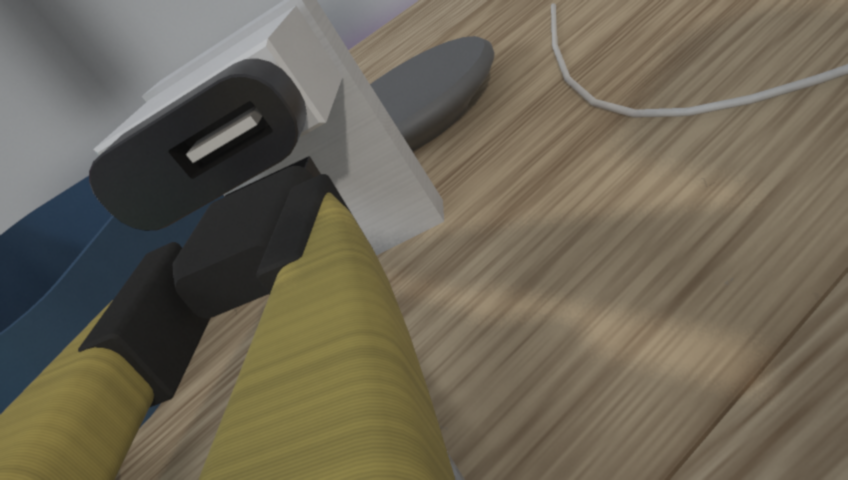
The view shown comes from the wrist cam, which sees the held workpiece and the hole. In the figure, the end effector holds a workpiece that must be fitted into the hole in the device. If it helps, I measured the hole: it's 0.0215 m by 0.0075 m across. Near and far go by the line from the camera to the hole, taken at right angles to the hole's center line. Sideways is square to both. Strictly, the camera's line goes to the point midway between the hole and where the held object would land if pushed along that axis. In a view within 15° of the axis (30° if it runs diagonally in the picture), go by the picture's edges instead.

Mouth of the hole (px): [220, 141]
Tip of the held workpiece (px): [275, 188]
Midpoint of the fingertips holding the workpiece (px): [254, 245]
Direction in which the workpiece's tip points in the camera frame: [0.00, -0.51, 0.86]
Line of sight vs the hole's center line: 28°
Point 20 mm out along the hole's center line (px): [188, 185]
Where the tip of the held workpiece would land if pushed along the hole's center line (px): [276, 186]
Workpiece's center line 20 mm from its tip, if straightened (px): [253, 238]
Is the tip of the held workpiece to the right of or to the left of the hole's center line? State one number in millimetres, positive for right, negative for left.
14.1
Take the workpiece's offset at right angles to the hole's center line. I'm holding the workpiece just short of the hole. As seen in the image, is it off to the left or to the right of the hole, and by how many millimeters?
To the right, 14.1 mm
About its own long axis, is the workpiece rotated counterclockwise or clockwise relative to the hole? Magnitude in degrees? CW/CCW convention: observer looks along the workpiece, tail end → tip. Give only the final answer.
4° clockwise
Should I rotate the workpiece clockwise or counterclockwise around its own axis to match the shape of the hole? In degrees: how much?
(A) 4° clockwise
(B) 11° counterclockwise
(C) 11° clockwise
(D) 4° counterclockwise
D
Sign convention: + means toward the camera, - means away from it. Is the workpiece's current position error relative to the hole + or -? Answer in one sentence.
The error is -.
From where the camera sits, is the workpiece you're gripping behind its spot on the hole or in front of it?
Behind
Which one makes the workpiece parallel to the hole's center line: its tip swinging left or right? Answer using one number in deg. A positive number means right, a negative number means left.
0
